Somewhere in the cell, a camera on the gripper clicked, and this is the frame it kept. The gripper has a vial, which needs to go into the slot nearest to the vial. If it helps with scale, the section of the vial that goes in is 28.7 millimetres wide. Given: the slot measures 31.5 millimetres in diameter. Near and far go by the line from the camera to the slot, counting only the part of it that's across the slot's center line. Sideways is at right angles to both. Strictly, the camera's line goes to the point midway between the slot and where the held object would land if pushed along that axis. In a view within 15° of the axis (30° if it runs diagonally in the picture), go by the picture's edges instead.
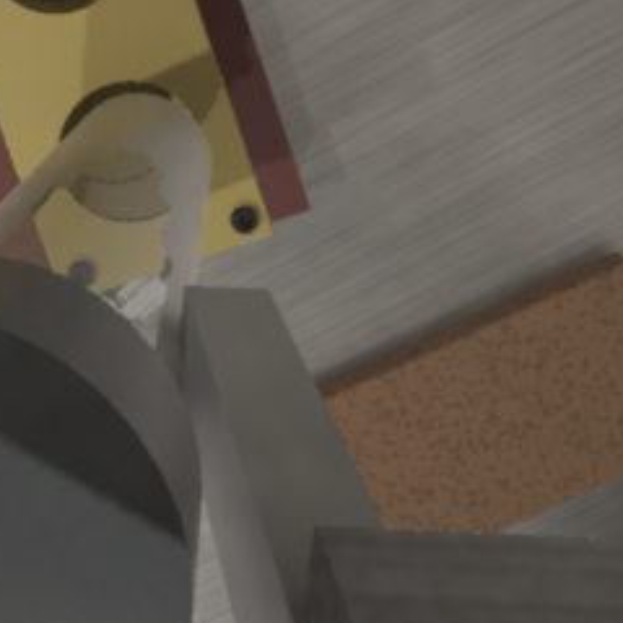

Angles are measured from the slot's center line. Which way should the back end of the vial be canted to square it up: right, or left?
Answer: It should be canted right.

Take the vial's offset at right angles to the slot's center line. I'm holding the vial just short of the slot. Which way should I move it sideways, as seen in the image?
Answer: Left.

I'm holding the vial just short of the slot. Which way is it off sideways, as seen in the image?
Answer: Right.

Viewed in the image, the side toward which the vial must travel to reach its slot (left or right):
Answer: Left

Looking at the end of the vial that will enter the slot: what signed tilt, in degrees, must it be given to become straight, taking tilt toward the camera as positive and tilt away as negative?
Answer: 8°

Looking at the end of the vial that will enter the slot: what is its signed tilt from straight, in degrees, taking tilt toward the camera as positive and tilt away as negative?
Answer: -8°

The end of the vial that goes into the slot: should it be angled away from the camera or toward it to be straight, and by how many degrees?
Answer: Toward the camera, 8°
